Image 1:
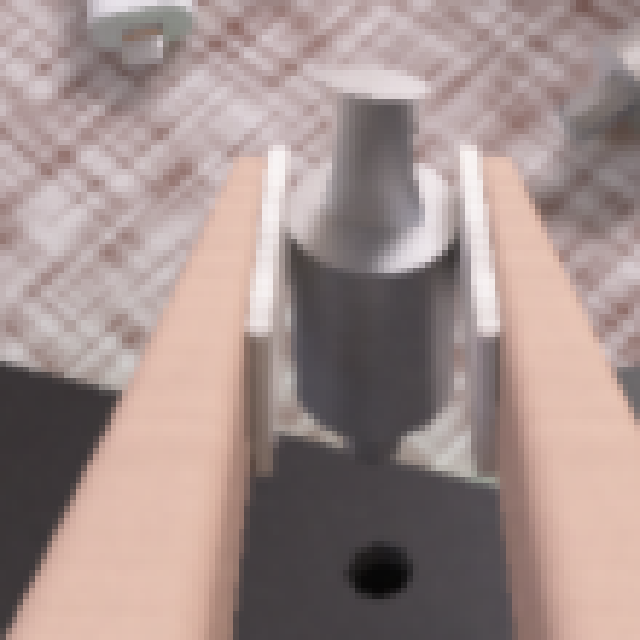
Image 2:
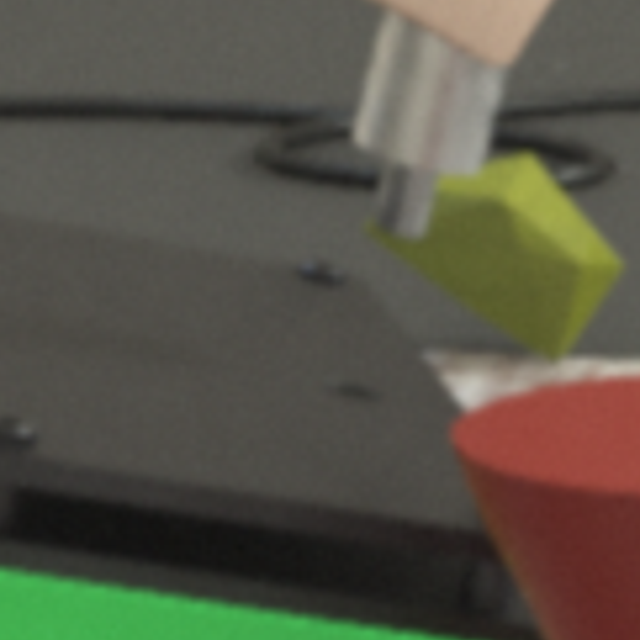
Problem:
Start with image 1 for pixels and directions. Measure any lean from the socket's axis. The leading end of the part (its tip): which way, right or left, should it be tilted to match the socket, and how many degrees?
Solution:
Right, 5°
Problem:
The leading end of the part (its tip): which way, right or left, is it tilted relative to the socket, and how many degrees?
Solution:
Left, 5°
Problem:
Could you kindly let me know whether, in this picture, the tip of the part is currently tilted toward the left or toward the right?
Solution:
The tip is tilted toward the left.
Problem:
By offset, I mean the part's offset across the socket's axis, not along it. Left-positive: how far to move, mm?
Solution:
1 mm
